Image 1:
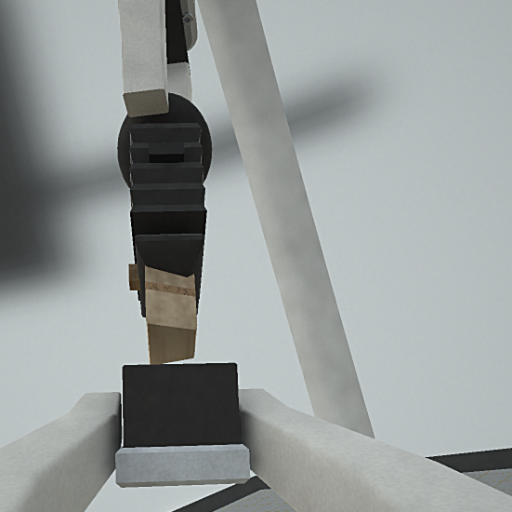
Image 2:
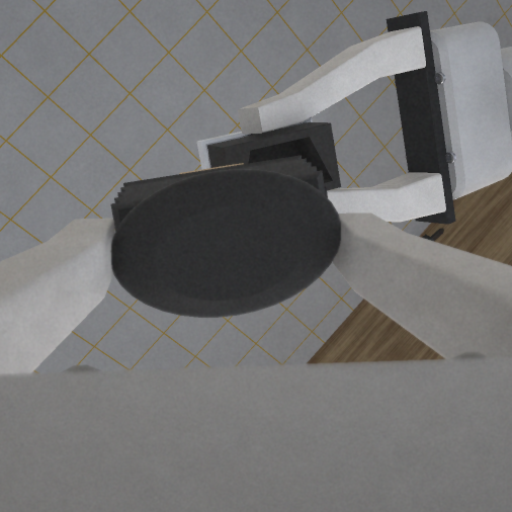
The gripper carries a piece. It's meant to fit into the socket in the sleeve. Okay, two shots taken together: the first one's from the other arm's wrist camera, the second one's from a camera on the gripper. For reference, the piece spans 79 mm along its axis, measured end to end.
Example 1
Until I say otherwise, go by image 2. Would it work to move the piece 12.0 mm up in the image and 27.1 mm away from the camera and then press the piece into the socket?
No. Tilt the piece's back end 7° up in the image and 16° away from the camera, pivoting on its tip. Then make that move, and slide it straight in.
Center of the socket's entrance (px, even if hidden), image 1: [175, 372]
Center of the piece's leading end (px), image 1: [172, 345]
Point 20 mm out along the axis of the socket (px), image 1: [173, 289]
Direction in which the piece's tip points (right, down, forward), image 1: [0.05, 0.90, -0.43]
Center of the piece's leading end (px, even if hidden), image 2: [214, 188]
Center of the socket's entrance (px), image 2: [284, 168]
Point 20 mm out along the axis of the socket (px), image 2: [311, 172]
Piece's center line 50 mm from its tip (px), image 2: [222, 222]
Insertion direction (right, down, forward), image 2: [-0.35, -0.07, 0.93]
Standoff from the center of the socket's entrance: 10.2 mm
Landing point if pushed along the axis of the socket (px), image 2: [204, 185]
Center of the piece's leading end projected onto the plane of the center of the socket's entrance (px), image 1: [172, 381]
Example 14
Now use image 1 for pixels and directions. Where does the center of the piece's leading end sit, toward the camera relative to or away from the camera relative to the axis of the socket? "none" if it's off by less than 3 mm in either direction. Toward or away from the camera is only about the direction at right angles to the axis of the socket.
Away
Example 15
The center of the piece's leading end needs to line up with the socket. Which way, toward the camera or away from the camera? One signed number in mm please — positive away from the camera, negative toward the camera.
-29.7
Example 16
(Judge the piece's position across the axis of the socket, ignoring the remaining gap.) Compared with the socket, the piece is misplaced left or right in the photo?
Left
